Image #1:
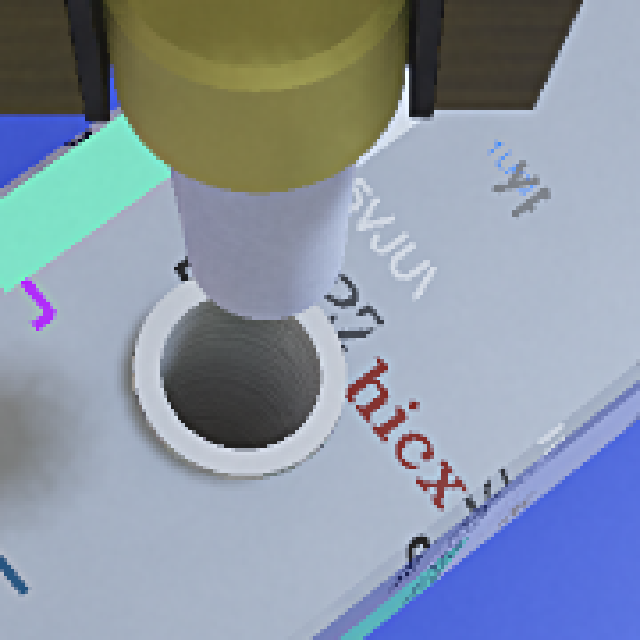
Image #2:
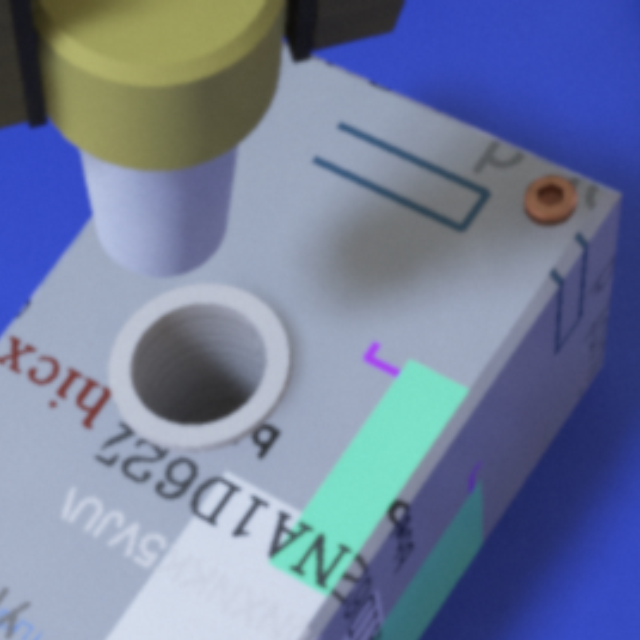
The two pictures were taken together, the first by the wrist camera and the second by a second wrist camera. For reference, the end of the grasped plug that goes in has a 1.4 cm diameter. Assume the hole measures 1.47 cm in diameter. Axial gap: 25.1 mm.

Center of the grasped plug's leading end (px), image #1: (266, 250)
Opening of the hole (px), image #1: (241, 371)
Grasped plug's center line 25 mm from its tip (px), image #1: (258, 41)
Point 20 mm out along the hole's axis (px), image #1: (269, 278)
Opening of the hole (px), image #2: (198, 363)
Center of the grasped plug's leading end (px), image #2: (161, 217)
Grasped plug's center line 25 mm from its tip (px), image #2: (155, 41)
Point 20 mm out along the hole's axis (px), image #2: (162, 253)
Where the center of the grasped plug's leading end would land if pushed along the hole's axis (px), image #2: (206, 360)
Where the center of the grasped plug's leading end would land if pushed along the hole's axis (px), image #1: (231, 371)
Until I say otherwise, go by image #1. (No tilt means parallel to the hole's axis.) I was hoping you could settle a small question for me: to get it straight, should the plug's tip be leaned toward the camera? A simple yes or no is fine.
No
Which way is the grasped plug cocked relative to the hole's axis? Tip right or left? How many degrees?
Right, 10°
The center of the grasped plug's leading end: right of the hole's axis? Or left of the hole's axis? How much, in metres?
Left, 0.0009 m
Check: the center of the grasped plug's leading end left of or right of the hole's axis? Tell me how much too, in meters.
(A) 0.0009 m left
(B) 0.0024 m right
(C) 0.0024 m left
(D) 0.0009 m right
A
